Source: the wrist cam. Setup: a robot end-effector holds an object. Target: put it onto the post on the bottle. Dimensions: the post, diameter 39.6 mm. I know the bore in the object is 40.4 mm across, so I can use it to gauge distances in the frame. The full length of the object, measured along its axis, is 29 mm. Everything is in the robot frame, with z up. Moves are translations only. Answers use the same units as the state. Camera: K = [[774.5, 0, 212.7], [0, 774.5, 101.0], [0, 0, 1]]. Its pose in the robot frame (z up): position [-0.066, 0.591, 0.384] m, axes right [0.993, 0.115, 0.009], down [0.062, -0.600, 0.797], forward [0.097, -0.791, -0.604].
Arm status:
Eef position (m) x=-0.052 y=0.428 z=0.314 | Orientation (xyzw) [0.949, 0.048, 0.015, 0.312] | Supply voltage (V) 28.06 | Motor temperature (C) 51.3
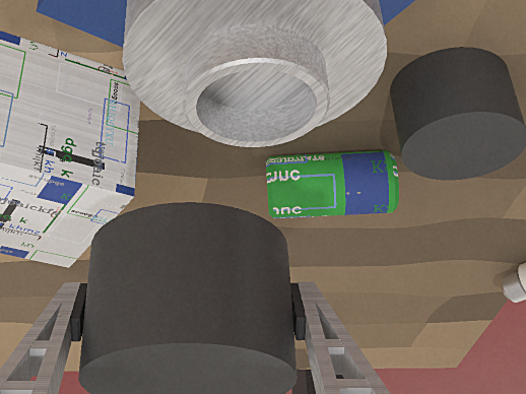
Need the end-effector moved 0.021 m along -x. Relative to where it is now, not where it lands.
x=-0.021 y=0.000 z=0.000
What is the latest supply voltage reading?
28.06 V
